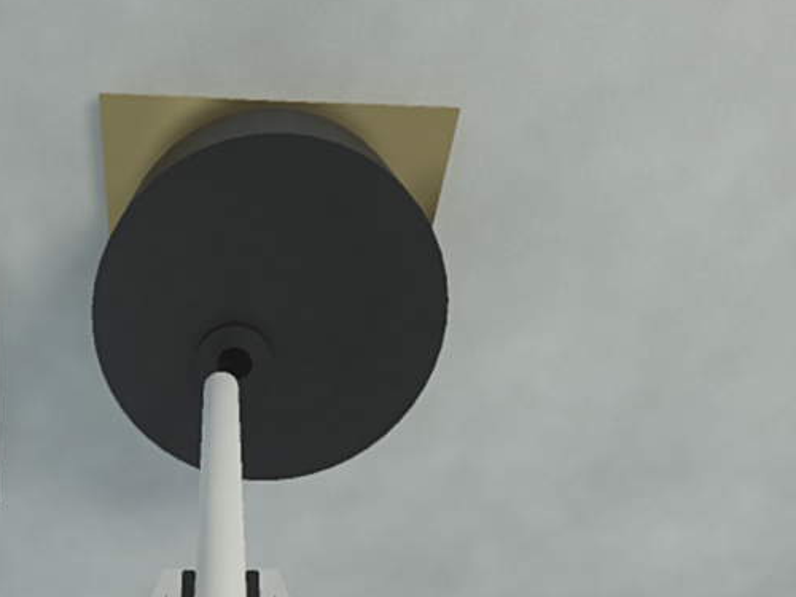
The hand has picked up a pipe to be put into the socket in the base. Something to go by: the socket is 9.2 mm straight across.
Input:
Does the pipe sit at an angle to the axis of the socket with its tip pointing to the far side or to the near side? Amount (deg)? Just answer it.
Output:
0°
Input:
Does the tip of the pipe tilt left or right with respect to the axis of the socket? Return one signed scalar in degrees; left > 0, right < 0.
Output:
2
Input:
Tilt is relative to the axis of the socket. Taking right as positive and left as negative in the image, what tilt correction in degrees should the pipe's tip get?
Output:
2°
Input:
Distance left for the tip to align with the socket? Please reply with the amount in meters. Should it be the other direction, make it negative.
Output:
-0.0031
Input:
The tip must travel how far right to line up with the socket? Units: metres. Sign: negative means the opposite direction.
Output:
0.0031
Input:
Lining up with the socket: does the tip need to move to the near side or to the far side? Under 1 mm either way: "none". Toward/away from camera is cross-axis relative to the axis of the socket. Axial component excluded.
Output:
Near side
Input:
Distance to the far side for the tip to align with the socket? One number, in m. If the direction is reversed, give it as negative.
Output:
-0.0017
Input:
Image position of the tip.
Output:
[221, 387]
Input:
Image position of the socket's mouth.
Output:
[234, 364]
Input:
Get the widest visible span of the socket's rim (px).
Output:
35 px
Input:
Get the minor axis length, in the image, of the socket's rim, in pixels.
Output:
33 px
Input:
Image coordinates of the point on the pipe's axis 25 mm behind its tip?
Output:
[220, 440]
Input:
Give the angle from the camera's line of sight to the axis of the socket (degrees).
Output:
25°
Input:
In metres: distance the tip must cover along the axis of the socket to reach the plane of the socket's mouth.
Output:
0.0101 m
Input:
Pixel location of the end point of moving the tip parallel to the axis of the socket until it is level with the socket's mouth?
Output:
[222, 369]
